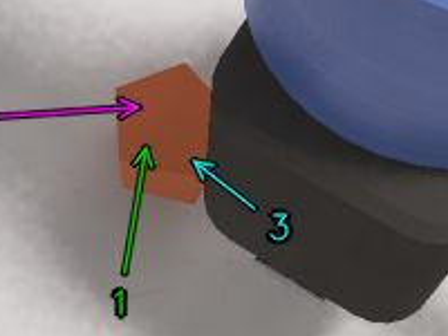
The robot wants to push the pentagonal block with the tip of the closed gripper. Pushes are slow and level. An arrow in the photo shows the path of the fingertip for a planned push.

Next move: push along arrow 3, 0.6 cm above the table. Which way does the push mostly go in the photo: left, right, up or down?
left

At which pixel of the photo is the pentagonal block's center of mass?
(169, 135)

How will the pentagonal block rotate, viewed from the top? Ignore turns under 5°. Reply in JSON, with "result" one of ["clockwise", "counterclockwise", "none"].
{"result": "none"}
